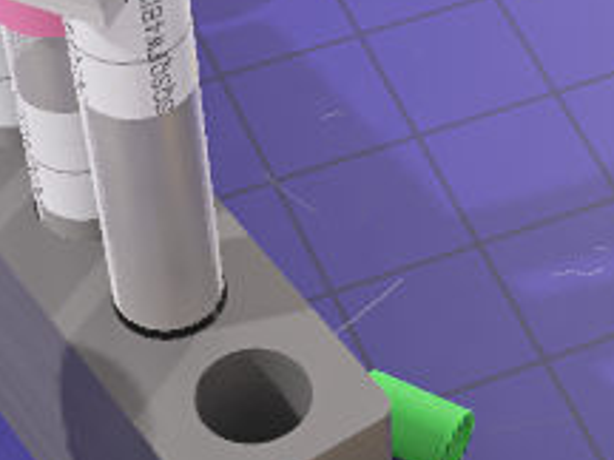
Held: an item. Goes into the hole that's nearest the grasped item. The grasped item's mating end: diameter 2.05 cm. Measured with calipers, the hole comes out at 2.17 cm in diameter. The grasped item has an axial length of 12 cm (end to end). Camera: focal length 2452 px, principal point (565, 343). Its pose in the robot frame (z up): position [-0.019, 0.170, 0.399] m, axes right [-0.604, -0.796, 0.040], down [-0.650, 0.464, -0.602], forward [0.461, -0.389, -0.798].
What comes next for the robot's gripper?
It's lined up and straight, so guide it straight in.

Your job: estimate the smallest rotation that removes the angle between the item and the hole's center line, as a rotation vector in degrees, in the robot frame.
[0, 0, 0]

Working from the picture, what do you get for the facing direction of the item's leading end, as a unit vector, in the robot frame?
[0.00, 0.00, -1.00]

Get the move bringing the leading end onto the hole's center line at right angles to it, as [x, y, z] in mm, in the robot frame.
[-0.2, -0.1, 0.0]

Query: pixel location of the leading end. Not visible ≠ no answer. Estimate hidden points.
(168, 290)

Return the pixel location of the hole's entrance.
(169, 294)

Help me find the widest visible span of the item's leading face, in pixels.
99 px

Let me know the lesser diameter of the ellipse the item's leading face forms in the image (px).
76 px

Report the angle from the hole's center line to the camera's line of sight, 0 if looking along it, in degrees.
39 degrees

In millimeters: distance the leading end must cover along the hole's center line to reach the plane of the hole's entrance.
1.2 mm

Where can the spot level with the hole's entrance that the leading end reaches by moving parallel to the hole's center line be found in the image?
(169, 293)
